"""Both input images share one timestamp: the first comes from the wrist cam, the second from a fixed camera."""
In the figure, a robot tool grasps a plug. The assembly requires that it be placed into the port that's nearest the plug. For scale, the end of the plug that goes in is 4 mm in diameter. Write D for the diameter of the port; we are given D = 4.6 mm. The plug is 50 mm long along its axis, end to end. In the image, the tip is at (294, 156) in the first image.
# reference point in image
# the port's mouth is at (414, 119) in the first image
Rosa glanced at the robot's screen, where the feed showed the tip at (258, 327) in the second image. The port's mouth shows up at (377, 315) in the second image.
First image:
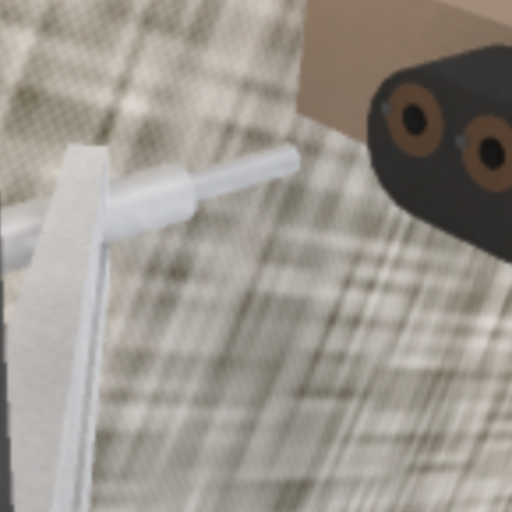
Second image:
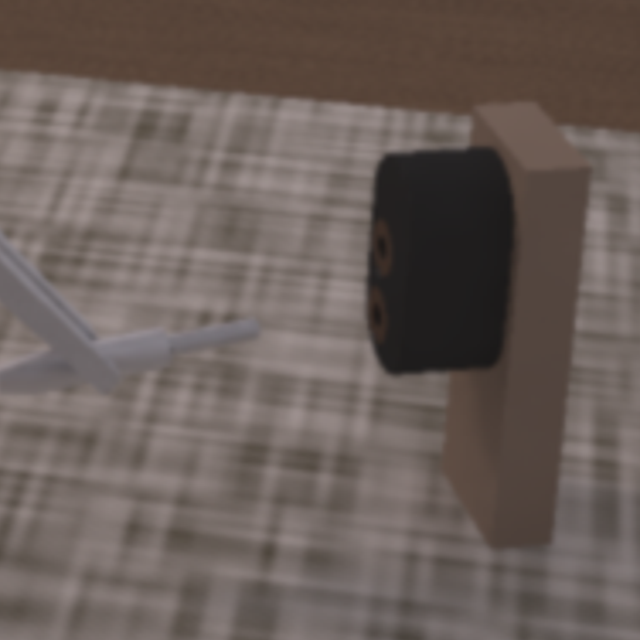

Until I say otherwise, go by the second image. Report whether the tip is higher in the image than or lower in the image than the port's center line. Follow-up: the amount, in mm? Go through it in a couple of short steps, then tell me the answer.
Tip at (258, 327), port at (377, 315)
Gap along the axis ≈ 22.9 mm
Pushed straight in, it lands at (377, 319)
Its miss has a component of 4.1 px toward the bottom of the picture
Scale that way ≈ 5.44 px/mm
Offset = 4.1 / 5.44 = 0.8 mm
Answer: 0.8 mm lower
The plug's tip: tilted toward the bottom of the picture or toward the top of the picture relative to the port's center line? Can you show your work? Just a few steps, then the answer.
Tip at (258, 327)
30 mm back along its center line: (102, 359)
If it were straight, that would be at (99, 339)
The difference has a component of 20.4 px toward the bottom of the picture
At about 5.53 px/mm, that's 20.4 / 5.53 = 3.7 mm
Its tail end leans asin(3.7 / 30) = 7° that way, so its tip points toward the top of the picture
Answer: up
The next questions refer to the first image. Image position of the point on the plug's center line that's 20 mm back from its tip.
(165, 195)
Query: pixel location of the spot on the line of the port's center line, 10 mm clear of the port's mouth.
(365, 134)
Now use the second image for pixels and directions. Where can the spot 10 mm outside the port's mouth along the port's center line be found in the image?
(325, 318)
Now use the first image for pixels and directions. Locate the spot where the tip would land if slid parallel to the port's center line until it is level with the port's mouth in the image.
(410, 121)
